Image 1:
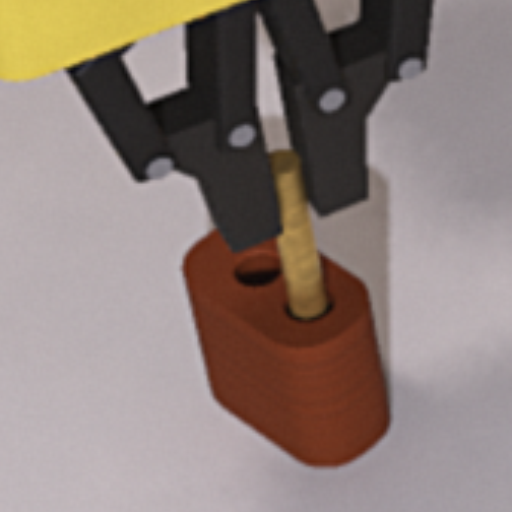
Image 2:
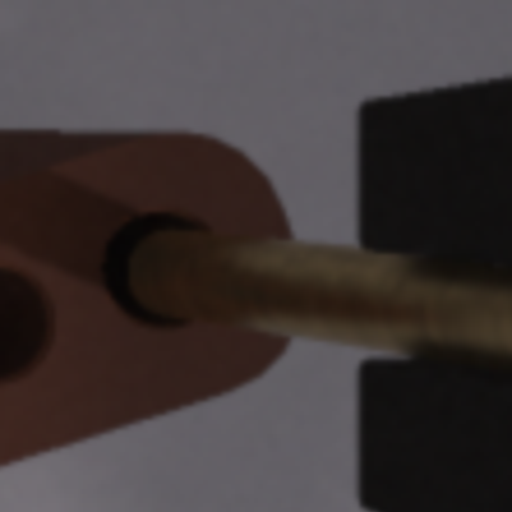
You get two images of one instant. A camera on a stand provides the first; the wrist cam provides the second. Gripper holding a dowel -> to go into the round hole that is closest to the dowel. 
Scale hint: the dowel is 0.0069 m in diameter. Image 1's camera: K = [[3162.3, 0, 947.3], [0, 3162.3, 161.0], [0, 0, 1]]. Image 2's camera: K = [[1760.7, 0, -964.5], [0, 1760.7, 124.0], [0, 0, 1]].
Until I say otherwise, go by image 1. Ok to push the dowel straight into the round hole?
Yes. It's lined up and straight, so guide it straight in.
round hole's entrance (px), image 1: (309, 302)
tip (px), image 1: (308, 304)
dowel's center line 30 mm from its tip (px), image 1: (285, 188)
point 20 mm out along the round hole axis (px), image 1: (293, 226)
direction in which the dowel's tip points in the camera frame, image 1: [0.00, 0.73, 0.69]
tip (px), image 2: (171, 272)
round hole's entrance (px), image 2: (162, 268)
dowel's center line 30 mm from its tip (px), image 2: (484, 312)
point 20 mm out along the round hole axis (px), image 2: (351, 292)
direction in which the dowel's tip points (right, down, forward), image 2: [0.00, 0.00, 1.00]
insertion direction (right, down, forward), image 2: [0.00, 0.00, 1.00]
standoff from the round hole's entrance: 0.2 mm
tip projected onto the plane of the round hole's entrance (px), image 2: (170, 272)
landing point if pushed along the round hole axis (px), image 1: (308, 305)
